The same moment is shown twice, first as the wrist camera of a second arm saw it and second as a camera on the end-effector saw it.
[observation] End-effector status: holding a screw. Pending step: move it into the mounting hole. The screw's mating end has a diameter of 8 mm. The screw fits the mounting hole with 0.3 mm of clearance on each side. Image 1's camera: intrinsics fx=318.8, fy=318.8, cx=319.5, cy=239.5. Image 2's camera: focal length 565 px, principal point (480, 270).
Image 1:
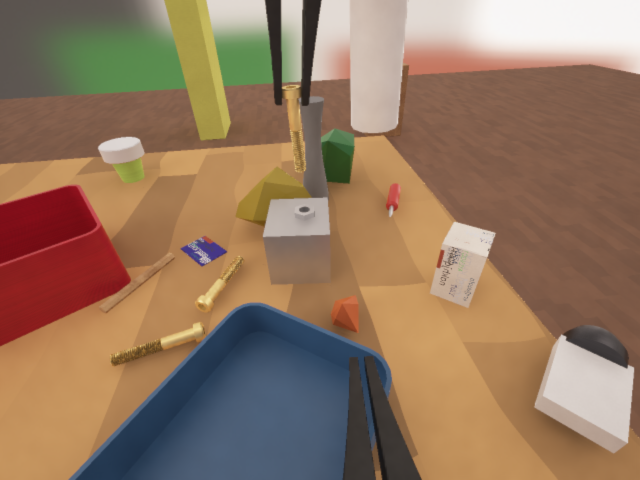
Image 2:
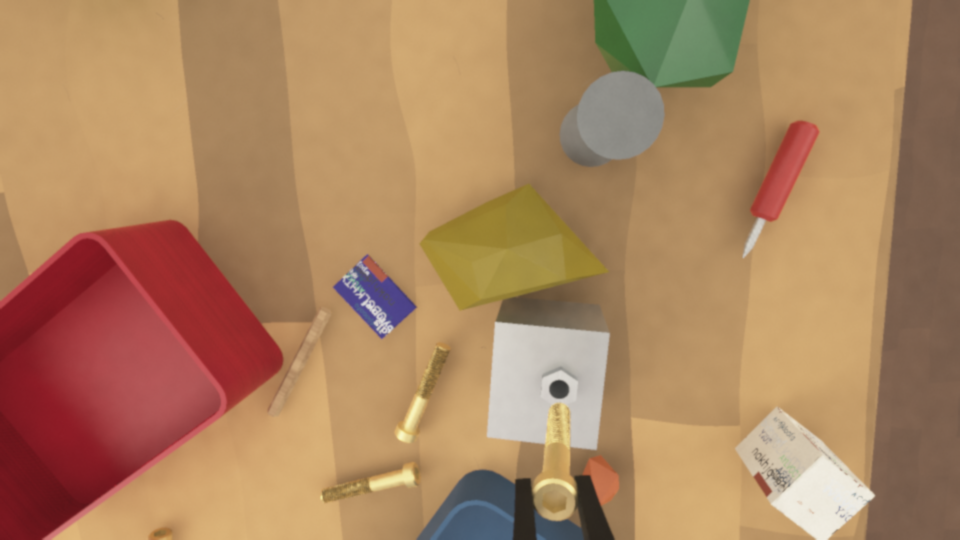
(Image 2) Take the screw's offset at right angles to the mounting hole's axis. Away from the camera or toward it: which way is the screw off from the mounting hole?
toward

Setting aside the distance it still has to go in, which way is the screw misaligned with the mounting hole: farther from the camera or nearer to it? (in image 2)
Nearer

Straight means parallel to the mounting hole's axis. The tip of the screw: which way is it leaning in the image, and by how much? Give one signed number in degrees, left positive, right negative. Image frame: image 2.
-2°
